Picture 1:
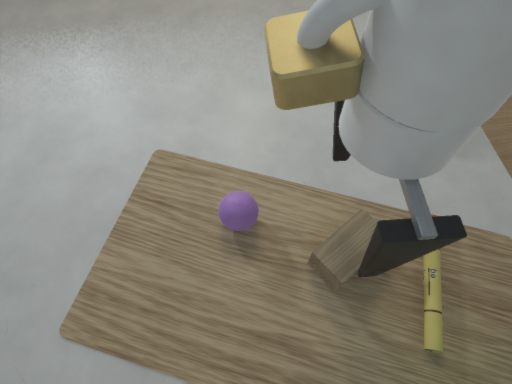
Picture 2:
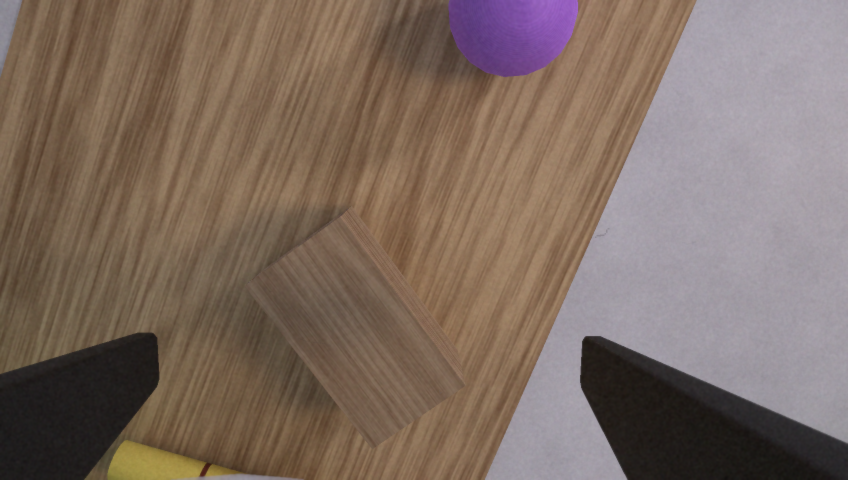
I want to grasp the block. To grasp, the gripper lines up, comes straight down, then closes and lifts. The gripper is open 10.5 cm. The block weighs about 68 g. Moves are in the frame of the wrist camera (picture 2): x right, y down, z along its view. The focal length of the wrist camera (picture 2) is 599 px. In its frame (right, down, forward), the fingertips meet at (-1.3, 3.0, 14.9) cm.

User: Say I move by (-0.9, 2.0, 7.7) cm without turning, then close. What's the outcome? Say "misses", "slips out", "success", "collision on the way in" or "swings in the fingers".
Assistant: success

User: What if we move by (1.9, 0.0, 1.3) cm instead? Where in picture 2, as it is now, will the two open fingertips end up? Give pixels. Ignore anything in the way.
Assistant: (250, 348) and (638, 351)

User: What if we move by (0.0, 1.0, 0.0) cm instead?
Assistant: (158, 397) and (581, 400)
